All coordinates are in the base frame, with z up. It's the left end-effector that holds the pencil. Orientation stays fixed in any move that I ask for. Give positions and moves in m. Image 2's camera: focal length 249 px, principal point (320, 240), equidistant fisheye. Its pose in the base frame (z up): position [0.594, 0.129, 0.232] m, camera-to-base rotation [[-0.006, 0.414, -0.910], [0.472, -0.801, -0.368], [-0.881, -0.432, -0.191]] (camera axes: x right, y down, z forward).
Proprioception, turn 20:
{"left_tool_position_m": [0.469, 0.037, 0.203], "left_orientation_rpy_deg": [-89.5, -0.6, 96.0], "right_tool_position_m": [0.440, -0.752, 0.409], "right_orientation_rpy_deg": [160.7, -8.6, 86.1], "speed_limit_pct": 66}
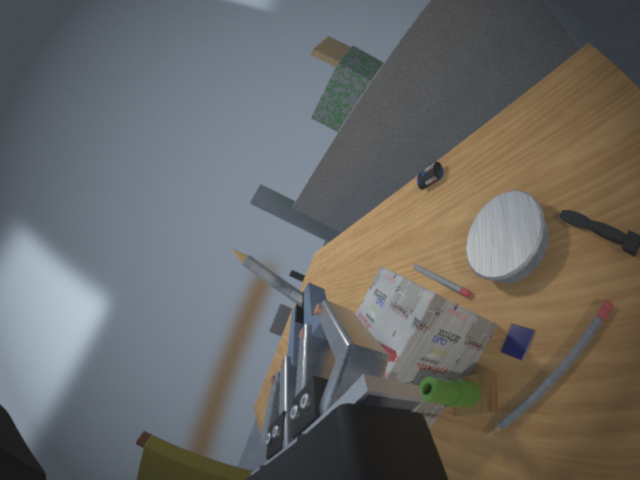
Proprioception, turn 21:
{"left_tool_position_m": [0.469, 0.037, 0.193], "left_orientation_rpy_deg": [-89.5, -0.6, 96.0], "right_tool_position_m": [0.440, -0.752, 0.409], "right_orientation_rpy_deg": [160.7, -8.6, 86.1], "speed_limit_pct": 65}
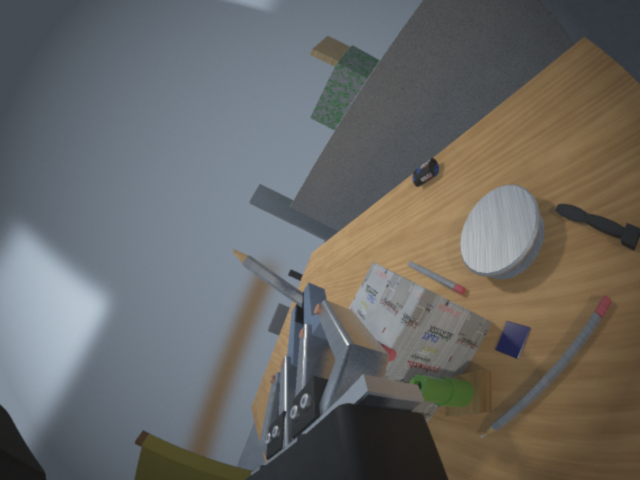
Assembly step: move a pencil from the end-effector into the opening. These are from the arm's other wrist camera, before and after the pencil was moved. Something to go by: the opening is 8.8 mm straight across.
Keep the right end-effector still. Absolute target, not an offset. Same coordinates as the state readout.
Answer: [0.440, -0.752, 0.409]
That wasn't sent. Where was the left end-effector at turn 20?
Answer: [0.469, 0.037, 0.203]
